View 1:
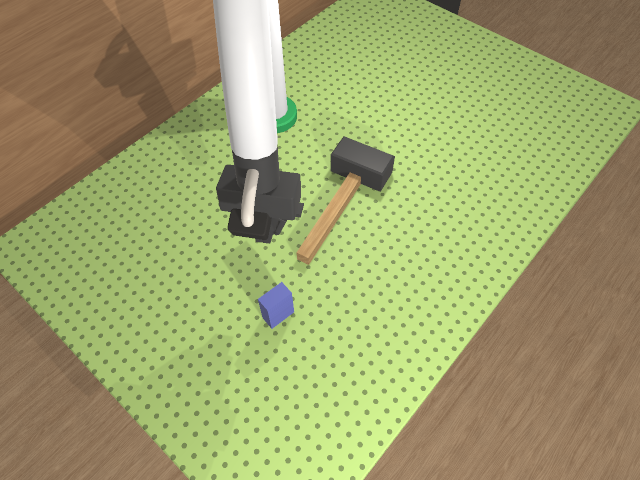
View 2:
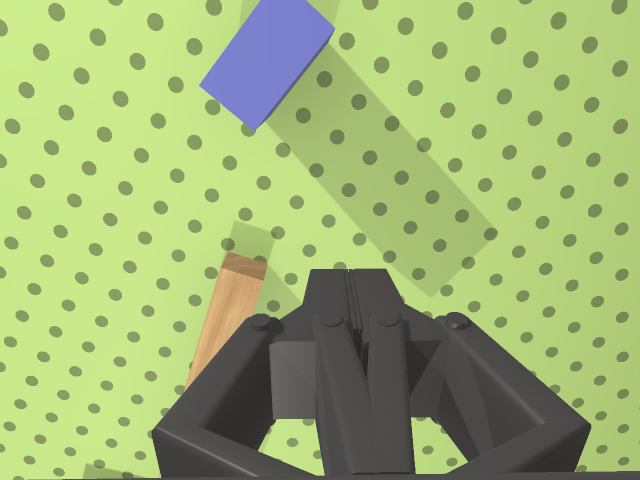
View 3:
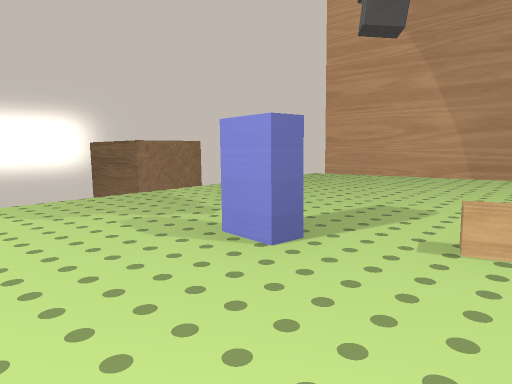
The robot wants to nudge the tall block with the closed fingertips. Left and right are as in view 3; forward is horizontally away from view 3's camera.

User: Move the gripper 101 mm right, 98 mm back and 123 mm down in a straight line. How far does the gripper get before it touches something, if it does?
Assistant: About 137 mm
